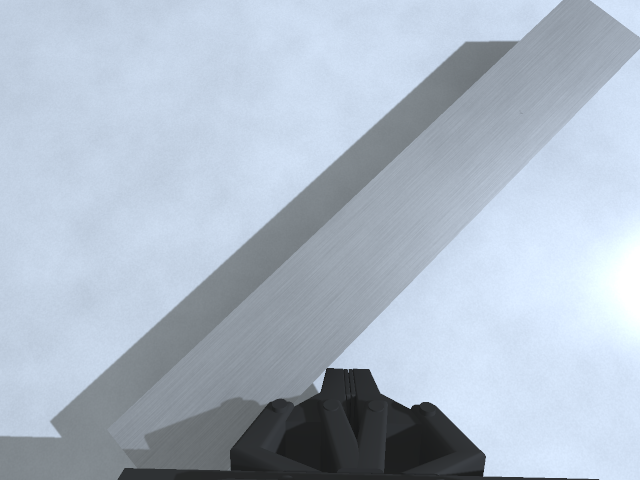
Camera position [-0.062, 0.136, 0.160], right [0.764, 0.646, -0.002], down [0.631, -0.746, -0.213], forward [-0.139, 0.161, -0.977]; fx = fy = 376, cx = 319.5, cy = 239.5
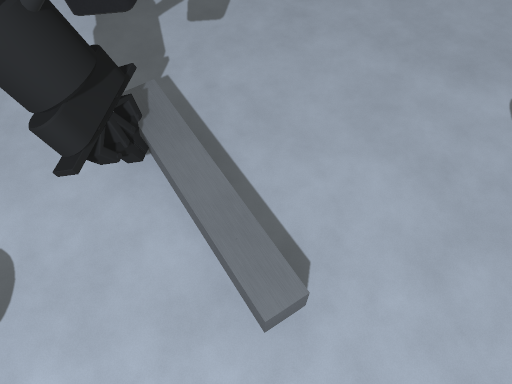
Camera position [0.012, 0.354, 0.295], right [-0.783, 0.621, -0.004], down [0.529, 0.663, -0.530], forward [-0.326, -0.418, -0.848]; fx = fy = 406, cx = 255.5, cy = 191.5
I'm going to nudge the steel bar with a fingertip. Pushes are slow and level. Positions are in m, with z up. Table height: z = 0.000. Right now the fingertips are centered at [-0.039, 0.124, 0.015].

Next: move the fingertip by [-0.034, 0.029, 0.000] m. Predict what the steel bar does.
It slides, and turns clockwise by about 15° (seen from above).

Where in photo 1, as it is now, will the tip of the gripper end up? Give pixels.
[325, 269]
